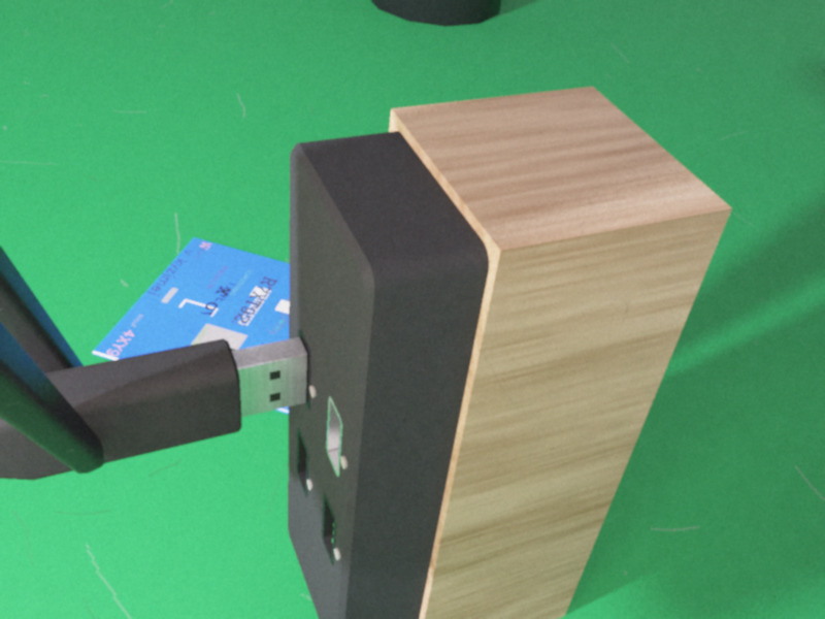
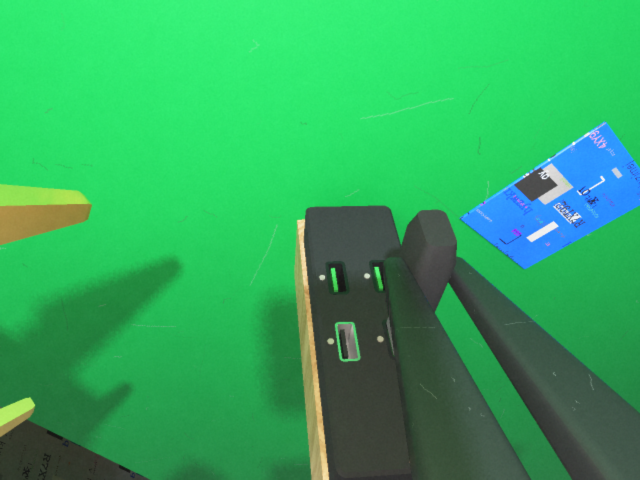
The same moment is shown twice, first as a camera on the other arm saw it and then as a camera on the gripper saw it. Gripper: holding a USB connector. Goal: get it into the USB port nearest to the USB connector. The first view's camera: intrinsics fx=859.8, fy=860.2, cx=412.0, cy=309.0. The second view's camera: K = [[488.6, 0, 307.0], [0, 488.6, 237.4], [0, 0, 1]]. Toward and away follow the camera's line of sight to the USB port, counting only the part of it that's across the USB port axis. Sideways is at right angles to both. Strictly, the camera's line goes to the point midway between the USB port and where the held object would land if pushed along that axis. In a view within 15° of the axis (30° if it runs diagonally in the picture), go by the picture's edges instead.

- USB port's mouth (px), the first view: [304, 369]
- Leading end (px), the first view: [303, 370]
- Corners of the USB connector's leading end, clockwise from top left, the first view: [300, 335], [308, 353], [306, 403], [299, 385]
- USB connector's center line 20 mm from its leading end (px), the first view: [185, 395]
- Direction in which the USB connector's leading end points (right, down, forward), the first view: [0.92, -0.18, 0.35]
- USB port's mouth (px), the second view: [396, 338]
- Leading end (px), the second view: [396, 338]
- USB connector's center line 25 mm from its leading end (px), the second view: [413, 291]
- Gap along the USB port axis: 0 mm
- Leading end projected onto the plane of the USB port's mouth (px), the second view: [396, 338]
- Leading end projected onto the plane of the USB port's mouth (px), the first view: [304, 369]

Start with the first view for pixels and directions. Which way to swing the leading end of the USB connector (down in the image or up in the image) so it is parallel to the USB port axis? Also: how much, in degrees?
0°

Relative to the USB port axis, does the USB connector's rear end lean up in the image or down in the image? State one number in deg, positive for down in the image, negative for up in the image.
0

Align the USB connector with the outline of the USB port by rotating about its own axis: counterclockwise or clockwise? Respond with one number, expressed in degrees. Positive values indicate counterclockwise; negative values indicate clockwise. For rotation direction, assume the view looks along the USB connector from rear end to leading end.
0

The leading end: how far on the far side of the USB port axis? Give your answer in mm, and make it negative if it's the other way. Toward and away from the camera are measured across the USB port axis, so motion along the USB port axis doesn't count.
0
